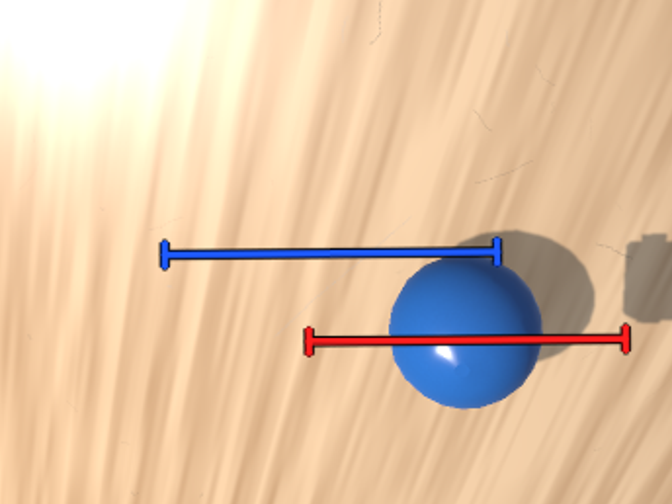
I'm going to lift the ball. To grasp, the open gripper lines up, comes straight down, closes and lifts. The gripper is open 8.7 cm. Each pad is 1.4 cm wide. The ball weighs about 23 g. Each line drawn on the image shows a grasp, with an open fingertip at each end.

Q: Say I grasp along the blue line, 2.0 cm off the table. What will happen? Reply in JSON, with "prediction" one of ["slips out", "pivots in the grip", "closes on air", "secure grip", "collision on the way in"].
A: {"prediction": "collision on the way in"}
